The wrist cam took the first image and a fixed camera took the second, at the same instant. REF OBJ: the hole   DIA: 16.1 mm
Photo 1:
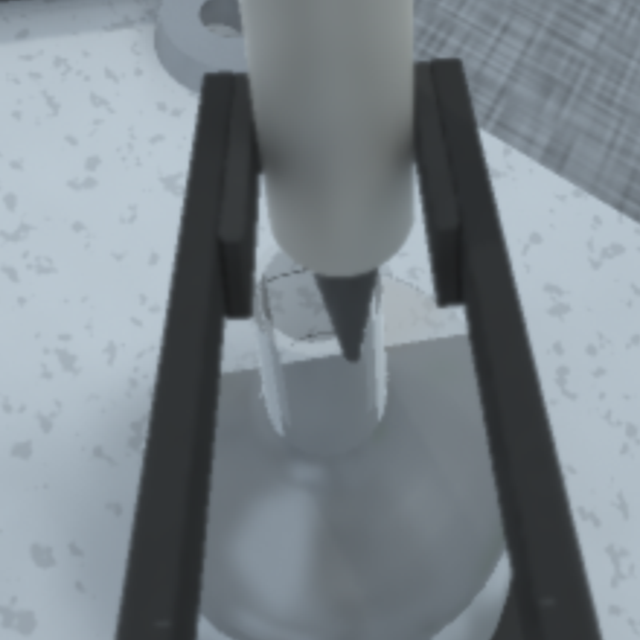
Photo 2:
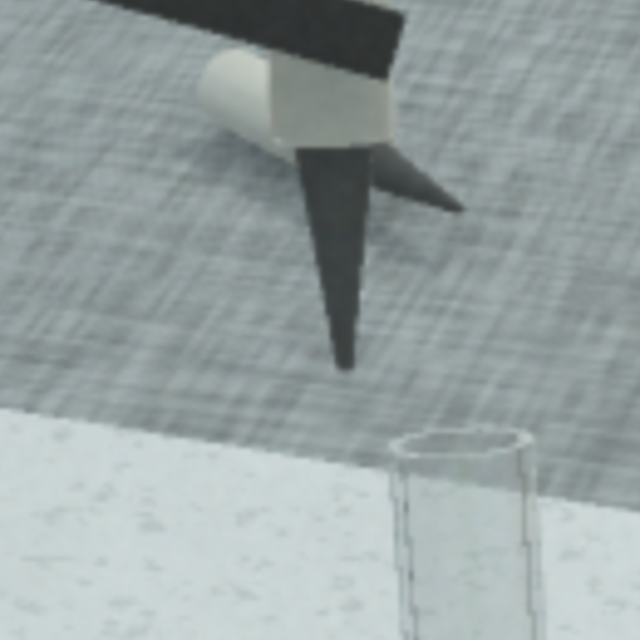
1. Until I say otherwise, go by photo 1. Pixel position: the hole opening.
(314, 288)
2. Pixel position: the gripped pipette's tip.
(351, 354)
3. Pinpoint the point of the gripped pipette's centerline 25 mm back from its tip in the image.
(343, 241)
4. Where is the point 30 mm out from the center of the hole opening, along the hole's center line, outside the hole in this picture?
(301, 165)
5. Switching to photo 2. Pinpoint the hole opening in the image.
(460, 442)
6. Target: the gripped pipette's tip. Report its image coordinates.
(344, 369)
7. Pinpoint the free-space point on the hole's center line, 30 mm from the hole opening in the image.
(444, 219)
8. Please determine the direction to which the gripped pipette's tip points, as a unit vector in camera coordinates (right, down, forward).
[0.05, 1.00, 0.07]
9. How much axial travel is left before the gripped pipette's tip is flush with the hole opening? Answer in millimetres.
12.5 mm
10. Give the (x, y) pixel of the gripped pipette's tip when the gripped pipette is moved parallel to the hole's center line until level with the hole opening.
(351, 464)
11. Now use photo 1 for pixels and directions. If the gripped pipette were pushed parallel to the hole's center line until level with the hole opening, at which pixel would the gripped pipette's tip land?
(355, 401)
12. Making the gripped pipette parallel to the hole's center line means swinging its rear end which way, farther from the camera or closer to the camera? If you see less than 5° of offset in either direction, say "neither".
neither
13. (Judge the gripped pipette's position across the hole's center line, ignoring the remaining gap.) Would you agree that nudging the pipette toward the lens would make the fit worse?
Yes
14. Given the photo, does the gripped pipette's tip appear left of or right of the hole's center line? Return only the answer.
Right
